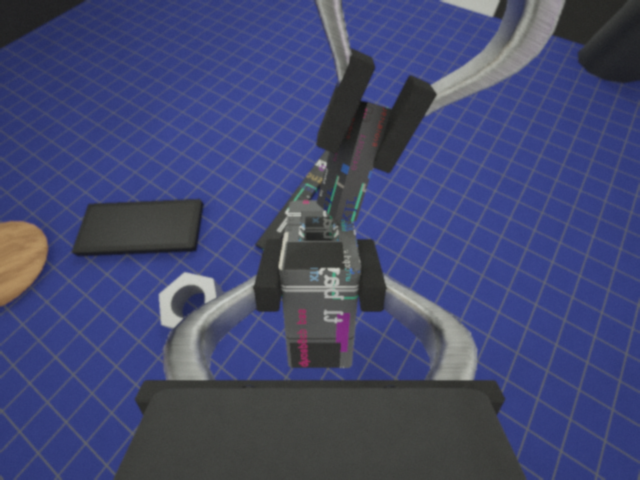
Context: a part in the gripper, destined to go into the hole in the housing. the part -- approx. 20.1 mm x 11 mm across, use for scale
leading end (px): [335, 212]

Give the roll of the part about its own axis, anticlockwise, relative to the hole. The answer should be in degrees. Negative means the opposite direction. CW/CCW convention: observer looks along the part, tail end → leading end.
22
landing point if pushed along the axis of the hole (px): [335, 224]
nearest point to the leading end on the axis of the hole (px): [318, 212]
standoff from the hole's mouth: 6.8 mm

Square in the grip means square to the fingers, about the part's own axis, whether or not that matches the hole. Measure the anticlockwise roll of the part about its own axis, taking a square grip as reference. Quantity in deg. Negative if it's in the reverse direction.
19
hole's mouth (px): [318, 224]

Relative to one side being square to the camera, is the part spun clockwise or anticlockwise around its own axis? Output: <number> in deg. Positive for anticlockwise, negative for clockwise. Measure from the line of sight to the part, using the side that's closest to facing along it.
31
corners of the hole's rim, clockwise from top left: [305, 212], [332, 212], [334, 238], [303, 238]
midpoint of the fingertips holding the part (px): [353, 153]

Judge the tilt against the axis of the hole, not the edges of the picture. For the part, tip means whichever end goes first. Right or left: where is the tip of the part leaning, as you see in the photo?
left

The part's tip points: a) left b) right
a
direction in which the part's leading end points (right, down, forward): [-0.24, 0.90, 0.37]

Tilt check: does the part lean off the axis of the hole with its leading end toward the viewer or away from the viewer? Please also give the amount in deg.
toward, 12 degrees

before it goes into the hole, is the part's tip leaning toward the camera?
yes

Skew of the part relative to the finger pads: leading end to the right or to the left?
right
